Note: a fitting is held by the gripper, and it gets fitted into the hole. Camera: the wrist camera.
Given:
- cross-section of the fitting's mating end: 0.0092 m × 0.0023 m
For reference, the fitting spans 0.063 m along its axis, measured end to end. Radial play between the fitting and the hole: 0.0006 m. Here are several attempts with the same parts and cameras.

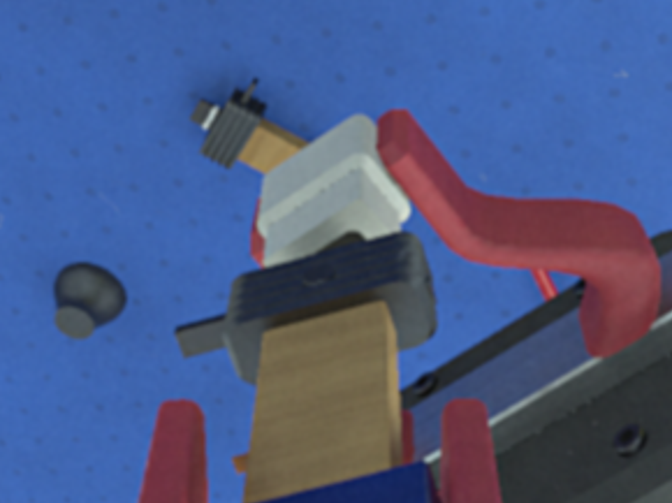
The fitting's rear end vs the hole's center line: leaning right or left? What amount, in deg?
left, 0.3°
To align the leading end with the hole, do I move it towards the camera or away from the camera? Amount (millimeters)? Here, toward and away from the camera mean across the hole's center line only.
0 mm
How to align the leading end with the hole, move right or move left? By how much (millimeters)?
0 mm
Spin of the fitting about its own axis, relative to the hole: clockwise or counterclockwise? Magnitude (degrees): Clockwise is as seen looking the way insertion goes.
clockwise, 19.5°
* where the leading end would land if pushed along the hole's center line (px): [332, 254]

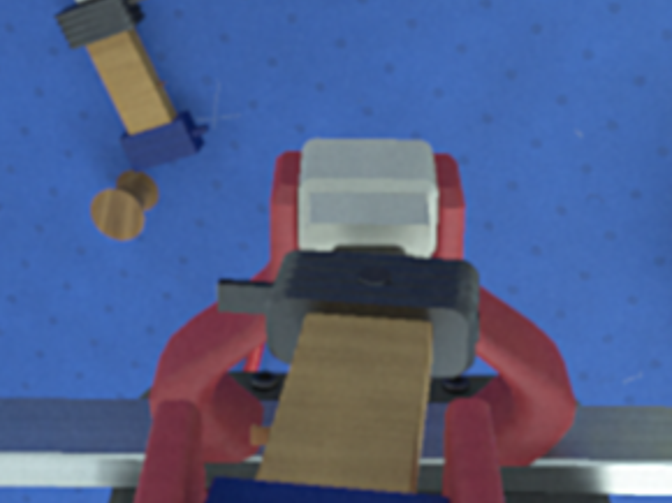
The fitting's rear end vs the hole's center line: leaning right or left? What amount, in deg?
left, 7.3°
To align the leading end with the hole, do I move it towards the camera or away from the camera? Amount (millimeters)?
away, 1 mm
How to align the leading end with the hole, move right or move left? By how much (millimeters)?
left, 2 mm
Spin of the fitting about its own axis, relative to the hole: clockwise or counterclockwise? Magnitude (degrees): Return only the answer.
counterclockwise, 1.1°
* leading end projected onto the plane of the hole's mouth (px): [385, 250]

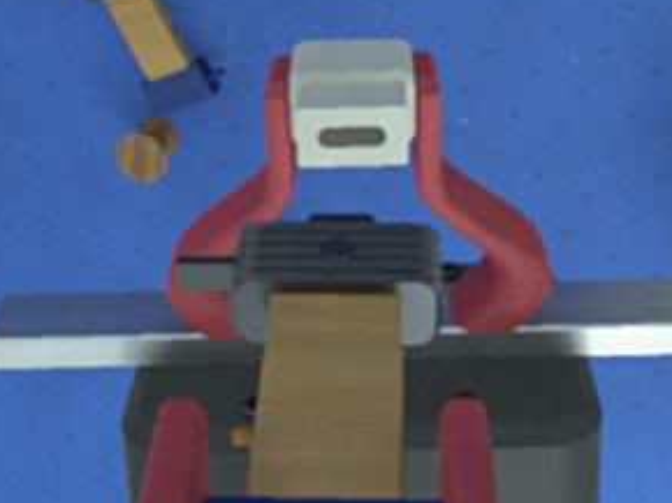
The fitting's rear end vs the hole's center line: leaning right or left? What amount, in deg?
left, 1.2°
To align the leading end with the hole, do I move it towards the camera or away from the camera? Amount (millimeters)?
away, 1 mm
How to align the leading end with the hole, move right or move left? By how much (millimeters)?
right, 1 mm
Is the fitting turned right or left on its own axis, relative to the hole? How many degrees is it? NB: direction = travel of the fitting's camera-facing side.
right, 1.6°
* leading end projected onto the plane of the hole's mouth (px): [343, 133]
